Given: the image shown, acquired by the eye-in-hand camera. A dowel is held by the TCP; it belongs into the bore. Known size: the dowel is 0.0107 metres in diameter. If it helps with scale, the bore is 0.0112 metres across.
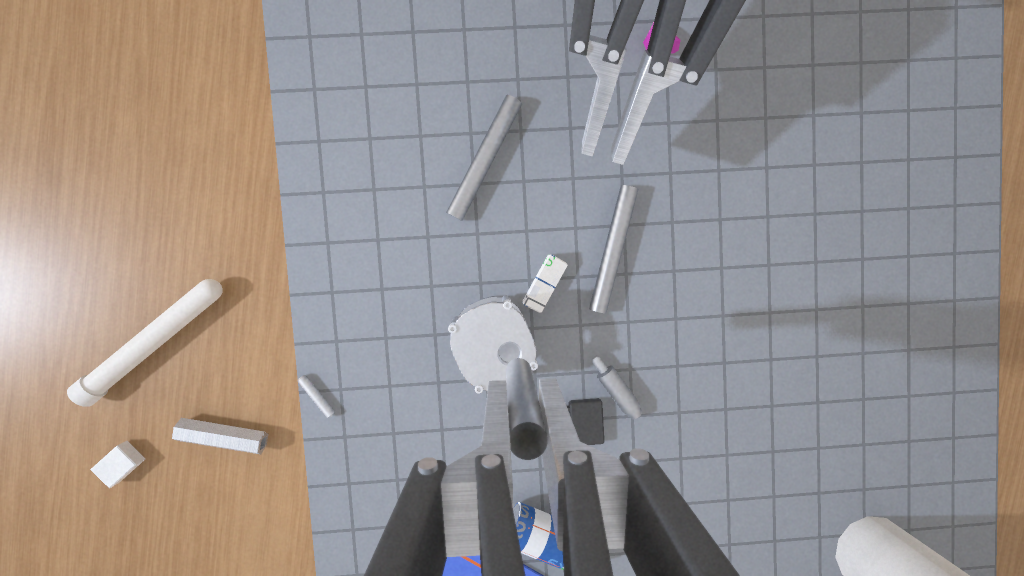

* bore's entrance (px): (509, 353)
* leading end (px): (518, 370)
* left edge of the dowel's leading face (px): (506, 370)
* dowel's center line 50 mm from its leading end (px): (523, 409)
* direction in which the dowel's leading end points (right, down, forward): [-0.02, -0.09, 1.00]

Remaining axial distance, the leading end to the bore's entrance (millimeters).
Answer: Unclear from nearly end-on: roughly 44 to 73 mm. A side view would settle it.
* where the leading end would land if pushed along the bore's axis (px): (513, 345)

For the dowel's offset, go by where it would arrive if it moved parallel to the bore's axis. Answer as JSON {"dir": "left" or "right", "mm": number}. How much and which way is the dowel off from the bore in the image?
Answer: {"dir": "right", "mm": 1.8}

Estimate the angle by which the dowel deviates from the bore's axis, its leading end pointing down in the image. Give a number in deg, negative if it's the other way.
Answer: -1

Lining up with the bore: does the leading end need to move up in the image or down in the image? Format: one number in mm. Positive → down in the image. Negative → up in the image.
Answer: 4.7

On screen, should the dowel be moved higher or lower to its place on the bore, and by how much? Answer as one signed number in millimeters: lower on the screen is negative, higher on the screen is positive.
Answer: -4.7 mm
